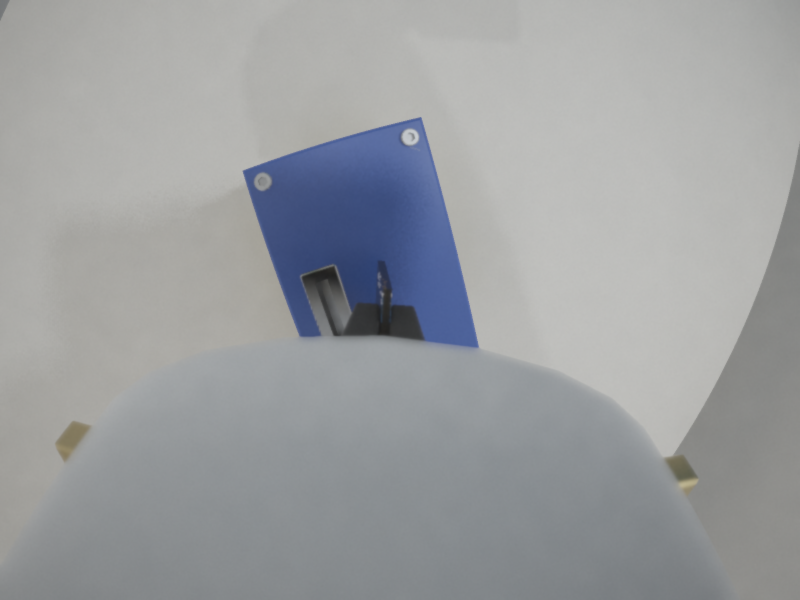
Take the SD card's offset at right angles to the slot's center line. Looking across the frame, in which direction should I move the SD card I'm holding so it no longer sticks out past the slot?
To the left.
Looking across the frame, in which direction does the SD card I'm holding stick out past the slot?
To the right.
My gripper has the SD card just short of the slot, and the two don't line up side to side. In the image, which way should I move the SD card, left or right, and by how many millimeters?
Left, 14.4 mm
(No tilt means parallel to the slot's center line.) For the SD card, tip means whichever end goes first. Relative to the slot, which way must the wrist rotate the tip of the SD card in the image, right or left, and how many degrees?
Left, 3.5 degrees
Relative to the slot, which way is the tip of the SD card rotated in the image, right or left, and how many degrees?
Right, 3.5 degrees
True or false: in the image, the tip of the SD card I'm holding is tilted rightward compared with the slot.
True
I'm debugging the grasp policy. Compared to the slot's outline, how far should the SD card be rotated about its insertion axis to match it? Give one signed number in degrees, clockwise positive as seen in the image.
-19.2°
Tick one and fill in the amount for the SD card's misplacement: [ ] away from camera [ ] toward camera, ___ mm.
Toward camera, 5.4 mm
